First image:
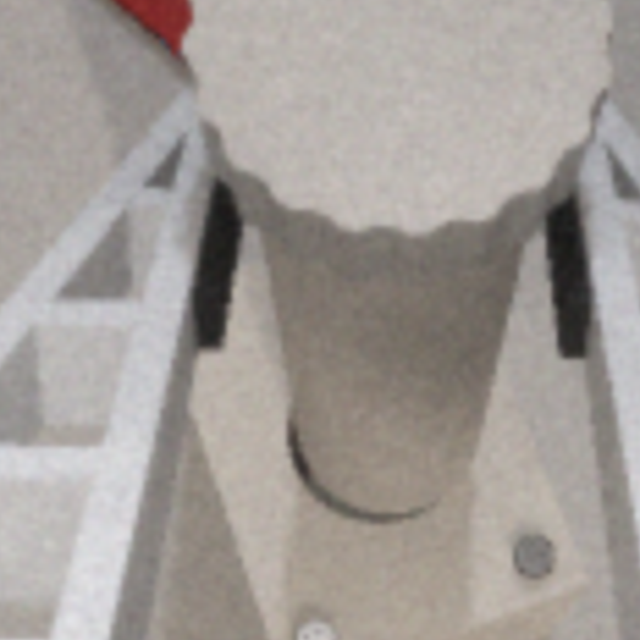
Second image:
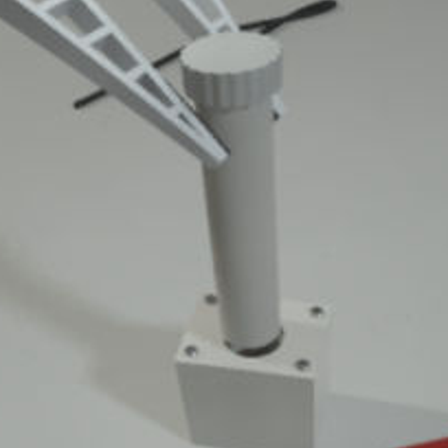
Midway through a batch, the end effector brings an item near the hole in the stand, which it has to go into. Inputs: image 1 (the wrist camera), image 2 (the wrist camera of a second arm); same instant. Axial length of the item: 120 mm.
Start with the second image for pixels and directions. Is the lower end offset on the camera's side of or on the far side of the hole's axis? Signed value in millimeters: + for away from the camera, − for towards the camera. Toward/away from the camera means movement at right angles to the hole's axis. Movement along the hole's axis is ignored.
-0.9
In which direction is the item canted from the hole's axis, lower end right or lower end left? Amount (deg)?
0.0°
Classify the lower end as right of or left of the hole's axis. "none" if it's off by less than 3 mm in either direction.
none
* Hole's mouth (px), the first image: (379, 430)
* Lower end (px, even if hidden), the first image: (389, 423)
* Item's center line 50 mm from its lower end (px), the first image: (392, 315)
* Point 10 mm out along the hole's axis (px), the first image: (379, 413)
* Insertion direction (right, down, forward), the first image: [-0.02, 0.38, 0.92]
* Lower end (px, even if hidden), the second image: (250, 328)
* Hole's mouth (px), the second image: (253, 335)
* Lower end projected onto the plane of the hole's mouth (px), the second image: (251, 337)
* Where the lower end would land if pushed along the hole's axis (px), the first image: (389, 432)
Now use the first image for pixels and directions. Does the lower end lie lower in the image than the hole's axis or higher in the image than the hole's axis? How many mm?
Lower, 0.2 mm
